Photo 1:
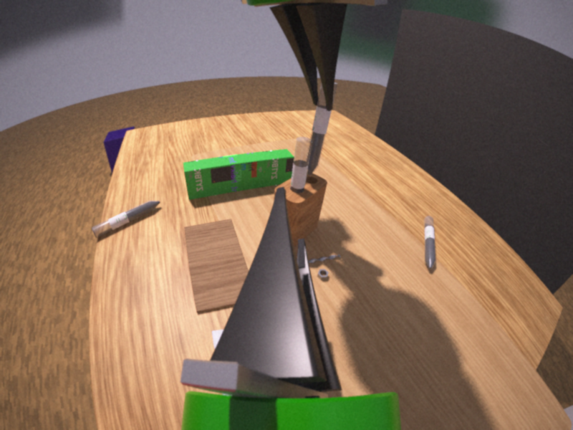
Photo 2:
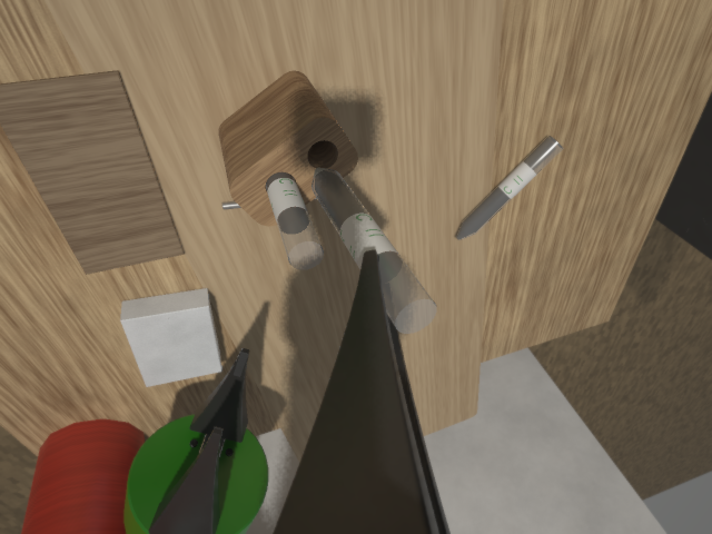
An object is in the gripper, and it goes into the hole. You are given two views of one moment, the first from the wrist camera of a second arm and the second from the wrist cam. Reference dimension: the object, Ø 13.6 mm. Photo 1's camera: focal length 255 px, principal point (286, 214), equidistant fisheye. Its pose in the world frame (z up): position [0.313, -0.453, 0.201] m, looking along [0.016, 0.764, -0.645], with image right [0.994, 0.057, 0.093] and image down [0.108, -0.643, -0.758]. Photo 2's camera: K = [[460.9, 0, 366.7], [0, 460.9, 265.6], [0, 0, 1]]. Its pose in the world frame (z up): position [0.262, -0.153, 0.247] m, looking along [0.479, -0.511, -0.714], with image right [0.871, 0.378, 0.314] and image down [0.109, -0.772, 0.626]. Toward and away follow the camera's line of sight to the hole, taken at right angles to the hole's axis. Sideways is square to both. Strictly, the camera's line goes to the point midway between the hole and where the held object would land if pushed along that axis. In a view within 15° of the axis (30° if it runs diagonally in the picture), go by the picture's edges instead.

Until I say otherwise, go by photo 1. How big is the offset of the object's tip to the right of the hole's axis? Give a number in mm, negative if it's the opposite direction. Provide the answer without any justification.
-2.4

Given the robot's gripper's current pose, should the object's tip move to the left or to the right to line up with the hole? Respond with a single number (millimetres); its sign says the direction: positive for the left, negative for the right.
-2.4

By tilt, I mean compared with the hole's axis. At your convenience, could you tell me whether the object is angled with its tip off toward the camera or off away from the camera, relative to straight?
Toward

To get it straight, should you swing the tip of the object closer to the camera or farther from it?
farther

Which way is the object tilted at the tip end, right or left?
Left

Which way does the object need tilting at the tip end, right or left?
Right

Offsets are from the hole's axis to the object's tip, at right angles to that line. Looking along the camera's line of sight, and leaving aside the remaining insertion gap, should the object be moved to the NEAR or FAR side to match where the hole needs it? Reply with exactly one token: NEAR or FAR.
FAR
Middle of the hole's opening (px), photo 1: (310, 180)
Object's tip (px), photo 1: (309, 175)
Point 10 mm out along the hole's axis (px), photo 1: (312, 171)
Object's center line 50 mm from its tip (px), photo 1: (319, 128)
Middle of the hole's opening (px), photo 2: (322, 155)
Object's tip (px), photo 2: (318, 171)
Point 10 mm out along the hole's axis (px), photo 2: (328, 165)
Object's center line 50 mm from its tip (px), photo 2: (360, 233)
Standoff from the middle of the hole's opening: 8.3 mm
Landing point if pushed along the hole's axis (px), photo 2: (314, 162)
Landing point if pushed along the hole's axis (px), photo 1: (308, 181)

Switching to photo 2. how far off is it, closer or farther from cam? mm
farther, 1.0 mm
